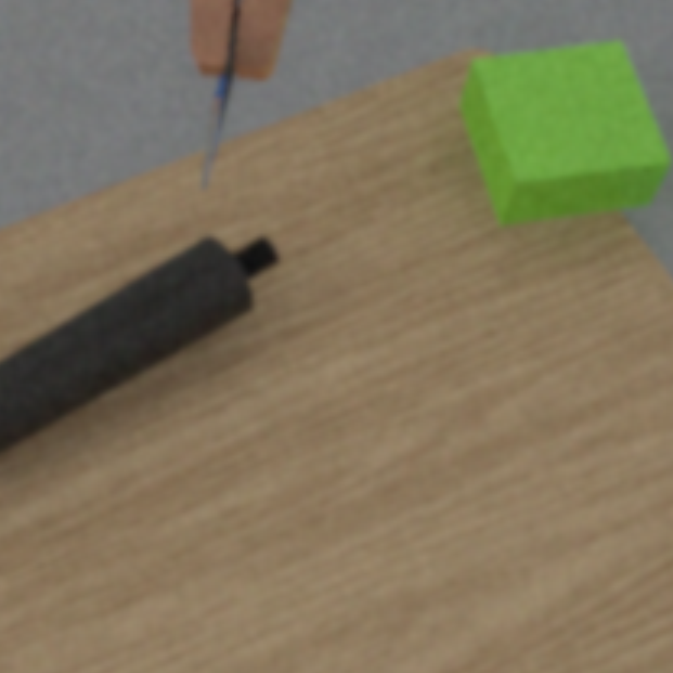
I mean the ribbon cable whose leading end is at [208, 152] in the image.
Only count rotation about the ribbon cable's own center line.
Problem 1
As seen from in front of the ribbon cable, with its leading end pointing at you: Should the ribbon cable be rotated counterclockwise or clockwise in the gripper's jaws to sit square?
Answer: Counterclockwise
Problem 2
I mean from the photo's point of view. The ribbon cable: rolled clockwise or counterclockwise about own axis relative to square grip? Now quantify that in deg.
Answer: Clockwise, 5°
